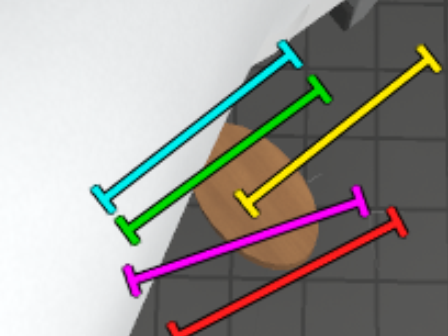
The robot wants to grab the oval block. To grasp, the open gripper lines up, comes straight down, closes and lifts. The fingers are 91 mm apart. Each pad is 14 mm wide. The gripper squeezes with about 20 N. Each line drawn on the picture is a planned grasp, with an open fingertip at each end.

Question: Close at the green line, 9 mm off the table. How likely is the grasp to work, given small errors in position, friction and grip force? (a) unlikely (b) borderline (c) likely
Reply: c
